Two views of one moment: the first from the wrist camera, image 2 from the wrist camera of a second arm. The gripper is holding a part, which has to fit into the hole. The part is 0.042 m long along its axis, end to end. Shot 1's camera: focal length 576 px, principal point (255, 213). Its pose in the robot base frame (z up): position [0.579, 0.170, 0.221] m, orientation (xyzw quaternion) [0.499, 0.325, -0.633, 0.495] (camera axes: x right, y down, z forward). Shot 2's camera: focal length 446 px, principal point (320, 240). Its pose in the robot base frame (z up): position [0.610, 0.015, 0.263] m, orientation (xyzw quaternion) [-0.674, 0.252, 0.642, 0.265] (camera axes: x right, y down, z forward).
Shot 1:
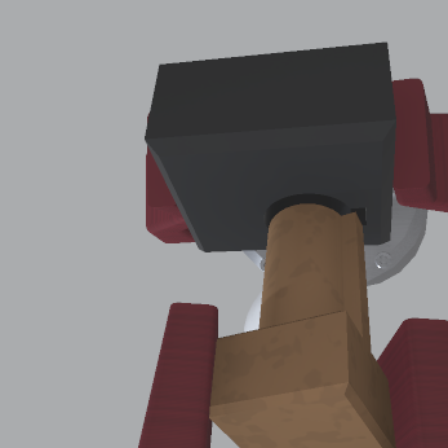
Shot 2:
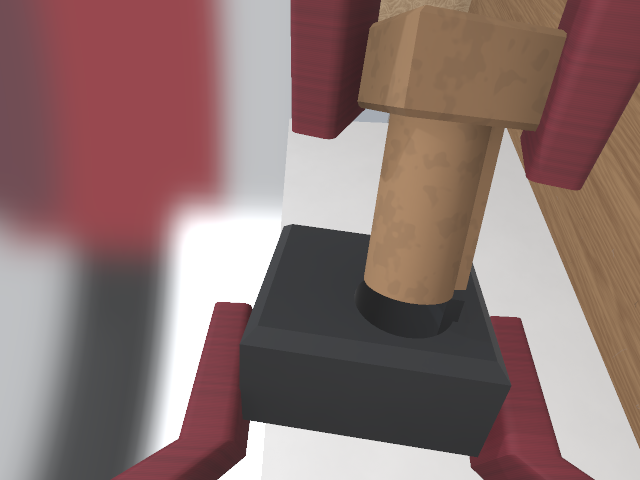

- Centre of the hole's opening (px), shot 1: (308, 219)
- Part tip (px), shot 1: (308, 233)
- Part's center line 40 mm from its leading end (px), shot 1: (303, 427)
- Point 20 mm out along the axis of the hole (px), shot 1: (308, 312)
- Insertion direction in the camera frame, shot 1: [0.05, -0.83, 0.55]
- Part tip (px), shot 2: (407, 284)
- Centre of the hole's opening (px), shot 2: (403, 302)
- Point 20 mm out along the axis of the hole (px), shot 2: (428, 204)
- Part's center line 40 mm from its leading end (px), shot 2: (455, 40)
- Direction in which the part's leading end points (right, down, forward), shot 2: [-0.12, 0.94, 0.31]
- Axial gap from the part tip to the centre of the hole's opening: 4 mm
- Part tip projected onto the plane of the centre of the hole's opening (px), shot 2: (403, 300)
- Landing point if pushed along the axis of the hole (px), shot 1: (308, 217)
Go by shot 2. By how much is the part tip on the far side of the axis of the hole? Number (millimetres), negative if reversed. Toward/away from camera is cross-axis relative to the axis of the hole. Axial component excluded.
1
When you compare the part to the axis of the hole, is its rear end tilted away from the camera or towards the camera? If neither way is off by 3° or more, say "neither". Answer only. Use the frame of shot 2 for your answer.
Away
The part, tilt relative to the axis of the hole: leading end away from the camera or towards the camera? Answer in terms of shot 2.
Towards
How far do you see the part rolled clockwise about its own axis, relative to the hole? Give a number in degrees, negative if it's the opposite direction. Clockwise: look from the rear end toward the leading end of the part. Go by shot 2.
-18
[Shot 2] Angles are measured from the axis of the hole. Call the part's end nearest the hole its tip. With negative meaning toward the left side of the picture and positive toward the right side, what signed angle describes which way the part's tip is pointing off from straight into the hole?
+3°
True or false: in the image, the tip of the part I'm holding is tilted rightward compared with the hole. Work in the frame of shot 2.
True
